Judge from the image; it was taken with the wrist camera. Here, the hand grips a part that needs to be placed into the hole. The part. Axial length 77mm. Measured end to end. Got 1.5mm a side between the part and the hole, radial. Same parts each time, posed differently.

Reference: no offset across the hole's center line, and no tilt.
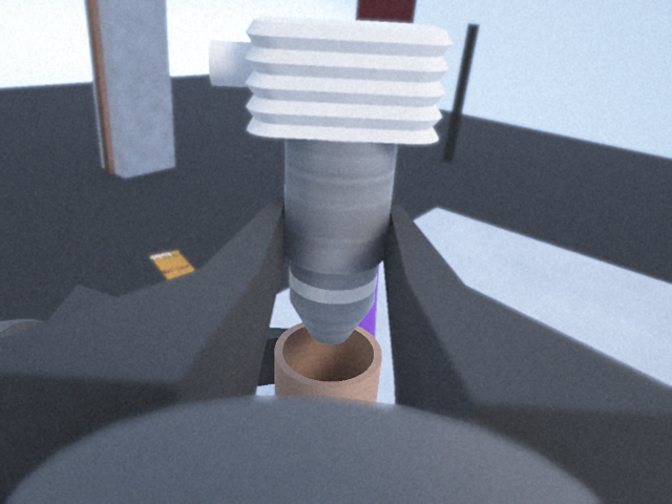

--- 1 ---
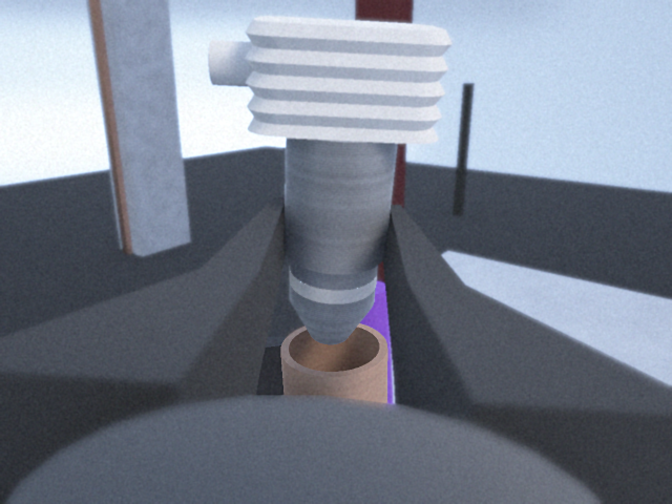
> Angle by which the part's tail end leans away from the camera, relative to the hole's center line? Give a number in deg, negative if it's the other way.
-8
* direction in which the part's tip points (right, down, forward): [-0.05, 0.89, 0.45]

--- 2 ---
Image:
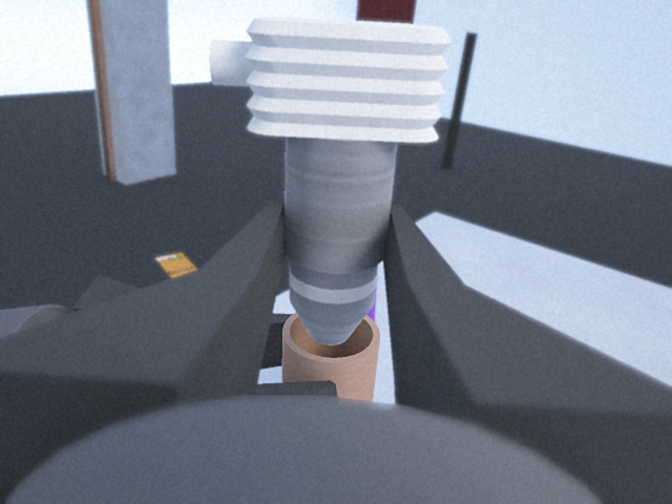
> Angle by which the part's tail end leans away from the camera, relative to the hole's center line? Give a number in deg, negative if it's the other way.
0
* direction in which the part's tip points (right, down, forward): [-0.05, 0.90, 0.43]

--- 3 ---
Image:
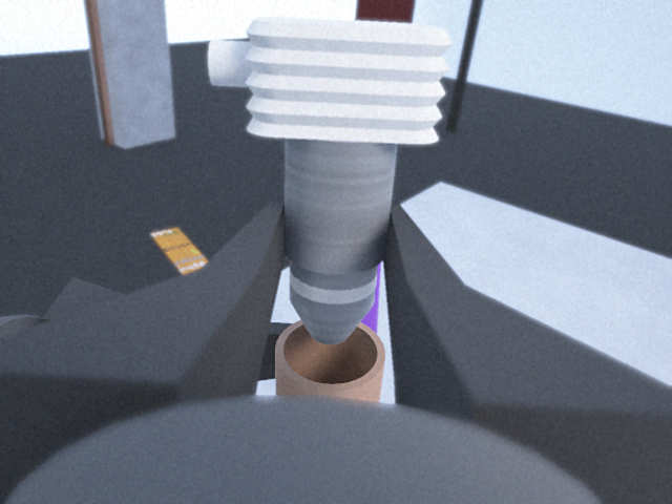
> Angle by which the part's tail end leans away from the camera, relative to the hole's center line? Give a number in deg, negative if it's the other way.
3
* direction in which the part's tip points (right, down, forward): [-0.05, 0.89, 0.45]

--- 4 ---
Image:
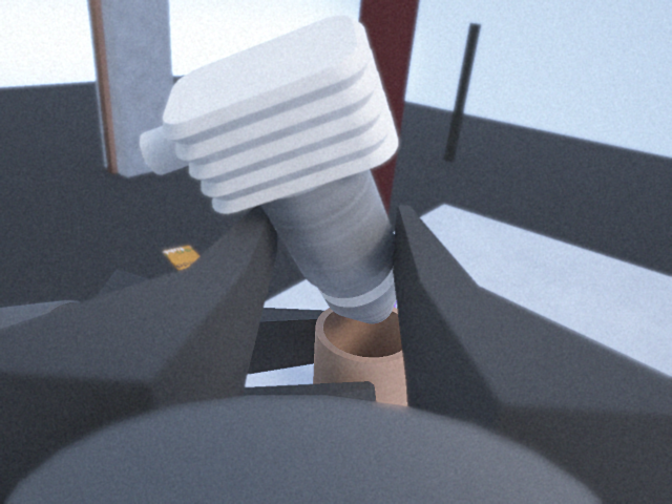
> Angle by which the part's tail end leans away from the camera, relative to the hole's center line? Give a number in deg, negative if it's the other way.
-22
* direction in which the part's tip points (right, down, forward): [0.34, 0.66, 0.67]

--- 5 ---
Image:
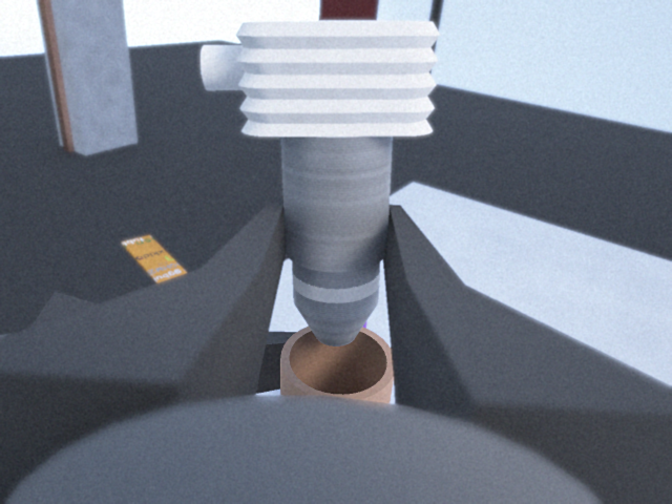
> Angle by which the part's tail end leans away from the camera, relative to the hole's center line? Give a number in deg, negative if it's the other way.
5
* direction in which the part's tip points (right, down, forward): [0.00, 0.91, 0.41]

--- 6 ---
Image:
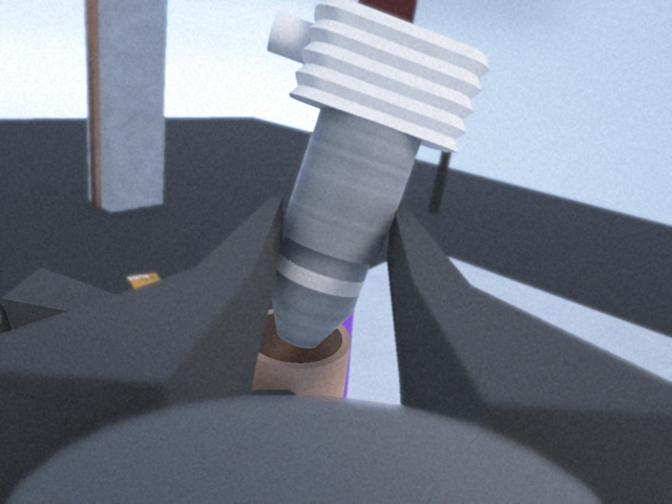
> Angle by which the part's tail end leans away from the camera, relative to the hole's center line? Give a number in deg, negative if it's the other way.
10
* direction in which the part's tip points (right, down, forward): [-0.32, 0.93, 0.17]

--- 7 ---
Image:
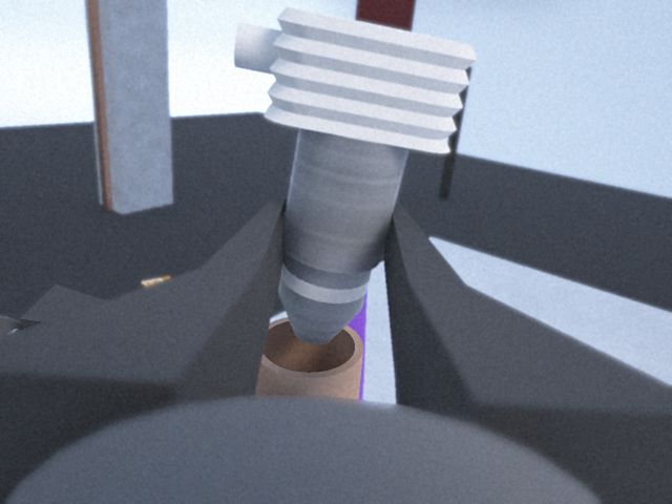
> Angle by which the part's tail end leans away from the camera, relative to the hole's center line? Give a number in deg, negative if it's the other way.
-3
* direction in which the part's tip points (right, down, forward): [-0.19, 0.89, 0.41]
